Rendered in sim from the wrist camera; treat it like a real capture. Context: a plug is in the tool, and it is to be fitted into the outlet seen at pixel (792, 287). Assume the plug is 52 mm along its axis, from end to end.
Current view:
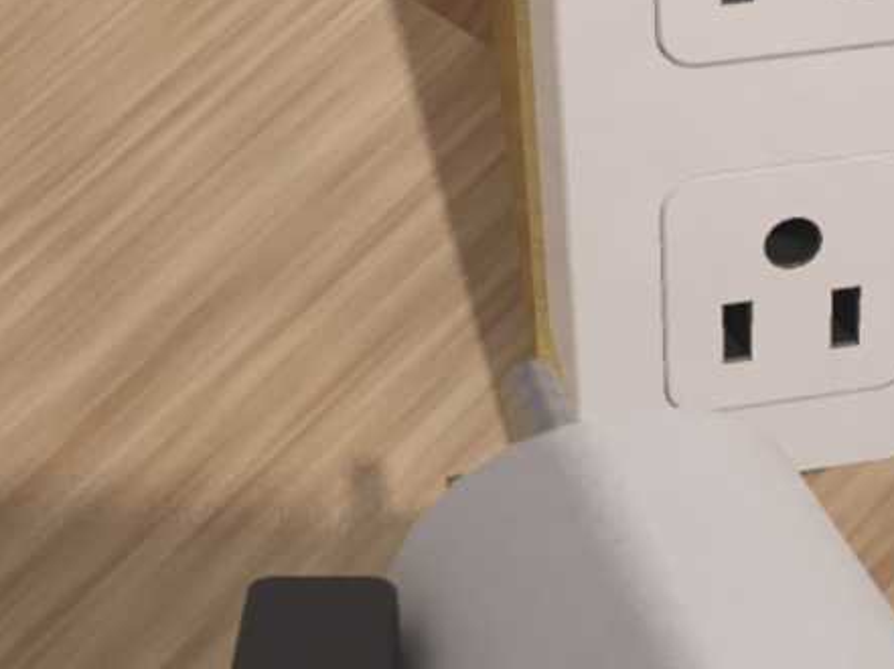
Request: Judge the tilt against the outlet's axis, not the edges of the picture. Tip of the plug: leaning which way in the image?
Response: Left
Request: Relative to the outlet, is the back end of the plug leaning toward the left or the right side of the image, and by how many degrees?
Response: Toward the right side, 8 degrees
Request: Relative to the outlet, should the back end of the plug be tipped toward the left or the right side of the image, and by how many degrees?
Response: Toward the left side, 8 degrees
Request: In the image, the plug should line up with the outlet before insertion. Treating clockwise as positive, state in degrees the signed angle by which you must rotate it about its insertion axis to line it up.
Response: -3°
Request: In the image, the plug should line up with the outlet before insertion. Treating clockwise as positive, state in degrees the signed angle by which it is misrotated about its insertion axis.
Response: +3°
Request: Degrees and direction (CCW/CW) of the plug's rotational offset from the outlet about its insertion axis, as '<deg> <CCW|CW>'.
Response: 3 CW
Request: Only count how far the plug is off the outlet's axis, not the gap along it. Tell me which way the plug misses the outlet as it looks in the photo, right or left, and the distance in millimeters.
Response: Left, 29.1 millimeters
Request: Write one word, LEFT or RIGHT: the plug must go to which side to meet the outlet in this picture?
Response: RIGHT
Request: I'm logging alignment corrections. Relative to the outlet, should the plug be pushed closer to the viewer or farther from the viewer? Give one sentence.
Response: It should be pushed farther from the viewer.
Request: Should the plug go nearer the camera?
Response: No
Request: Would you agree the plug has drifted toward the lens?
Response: Yes
